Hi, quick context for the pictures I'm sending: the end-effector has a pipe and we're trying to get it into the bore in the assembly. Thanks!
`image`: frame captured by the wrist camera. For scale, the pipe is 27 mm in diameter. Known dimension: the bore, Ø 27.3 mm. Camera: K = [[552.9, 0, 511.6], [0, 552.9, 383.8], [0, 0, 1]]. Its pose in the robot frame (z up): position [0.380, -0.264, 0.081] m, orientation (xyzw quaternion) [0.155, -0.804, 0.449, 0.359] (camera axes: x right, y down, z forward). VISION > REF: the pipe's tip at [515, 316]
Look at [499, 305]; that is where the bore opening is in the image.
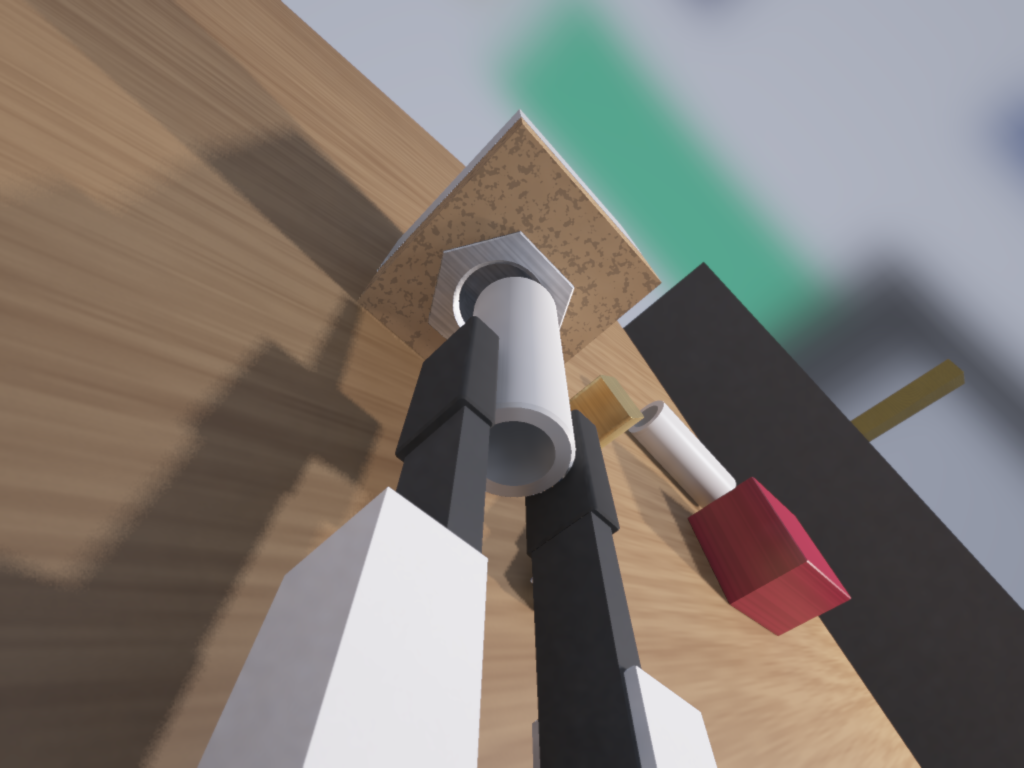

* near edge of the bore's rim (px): [500, 265]
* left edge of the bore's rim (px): [457, 304]
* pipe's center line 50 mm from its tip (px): [514, 403]
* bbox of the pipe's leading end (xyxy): [473, 277, 556, 352]
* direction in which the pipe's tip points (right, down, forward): [0.01, -0.54, 0.84]
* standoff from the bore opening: 2.1 mm
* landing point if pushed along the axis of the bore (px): [515, 313]
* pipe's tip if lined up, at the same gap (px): [499, 308]
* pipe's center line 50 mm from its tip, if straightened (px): [516, 393]
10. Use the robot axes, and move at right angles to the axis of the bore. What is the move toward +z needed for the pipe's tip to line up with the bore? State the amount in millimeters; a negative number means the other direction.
-1.7
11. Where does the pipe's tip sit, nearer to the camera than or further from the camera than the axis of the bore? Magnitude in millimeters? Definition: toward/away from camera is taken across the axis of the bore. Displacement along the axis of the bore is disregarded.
further, 2.6 mm
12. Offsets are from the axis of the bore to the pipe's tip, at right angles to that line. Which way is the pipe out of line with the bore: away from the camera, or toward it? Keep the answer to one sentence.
It is out of line away from the camera.
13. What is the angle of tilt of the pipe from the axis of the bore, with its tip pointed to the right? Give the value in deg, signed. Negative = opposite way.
0
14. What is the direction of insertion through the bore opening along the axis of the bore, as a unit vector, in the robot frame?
[-0.10, -0.99, 0.00]
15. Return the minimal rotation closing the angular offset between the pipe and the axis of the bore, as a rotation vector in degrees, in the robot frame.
[3, 0, -2]
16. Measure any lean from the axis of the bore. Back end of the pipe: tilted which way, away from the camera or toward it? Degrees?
Away from the camera, 3°
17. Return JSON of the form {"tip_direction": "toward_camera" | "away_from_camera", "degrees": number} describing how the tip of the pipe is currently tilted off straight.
{"tip_direction": "toward_camera", "degrees": 3}
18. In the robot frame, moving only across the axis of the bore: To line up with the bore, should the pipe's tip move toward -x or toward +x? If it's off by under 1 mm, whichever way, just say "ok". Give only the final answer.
+x
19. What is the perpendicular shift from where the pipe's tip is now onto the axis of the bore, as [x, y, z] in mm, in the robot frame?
[5.5, -0.6, -1.7]
